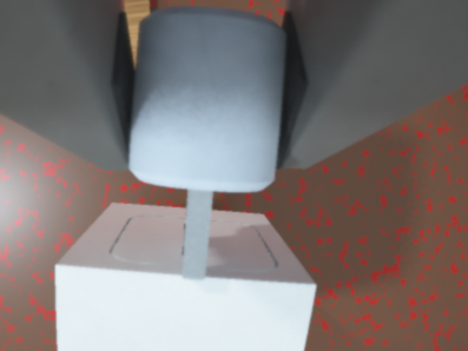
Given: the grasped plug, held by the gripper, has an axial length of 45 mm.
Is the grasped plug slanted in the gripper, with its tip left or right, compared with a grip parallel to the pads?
left
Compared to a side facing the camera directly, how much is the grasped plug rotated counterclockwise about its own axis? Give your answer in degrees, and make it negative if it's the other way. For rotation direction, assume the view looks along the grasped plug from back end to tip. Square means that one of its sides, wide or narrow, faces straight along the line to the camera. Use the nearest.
1.8
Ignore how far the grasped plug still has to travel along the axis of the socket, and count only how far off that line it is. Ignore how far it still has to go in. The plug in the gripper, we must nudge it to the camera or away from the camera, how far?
Away from the camera, 15.9 mm.
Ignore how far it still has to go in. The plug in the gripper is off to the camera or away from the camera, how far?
To the camera, 15.9 mm.
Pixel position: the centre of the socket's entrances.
[193, 238]
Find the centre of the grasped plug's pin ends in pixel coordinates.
[192, 257]
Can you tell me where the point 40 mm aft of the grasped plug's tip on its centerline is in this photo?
[208, 58]
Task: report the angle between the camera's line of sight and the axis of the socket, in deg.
75.3°
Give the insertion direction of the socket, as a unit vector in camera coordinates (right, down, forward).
[-0.07, 0.96, 0.26]
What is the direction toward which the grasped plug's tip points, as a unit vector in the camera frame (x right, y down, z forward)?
[-0.07, 0.96, 0.26]
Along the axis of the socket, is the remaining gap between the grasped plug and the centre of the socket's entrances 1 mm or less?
yes
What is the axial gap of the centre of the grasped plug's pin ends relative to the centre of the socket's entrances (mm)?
0.1 mm
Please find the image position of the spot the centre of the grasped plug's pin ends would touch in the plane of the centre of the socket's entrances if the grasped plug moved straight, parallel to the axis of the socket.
[192, 258]
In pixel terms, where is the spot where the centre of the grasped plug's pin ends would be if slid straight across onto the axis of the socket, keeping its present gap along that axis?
[193, 237]
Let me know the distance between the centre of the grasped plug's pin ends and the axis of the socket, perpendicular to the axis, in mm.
15.9 mm
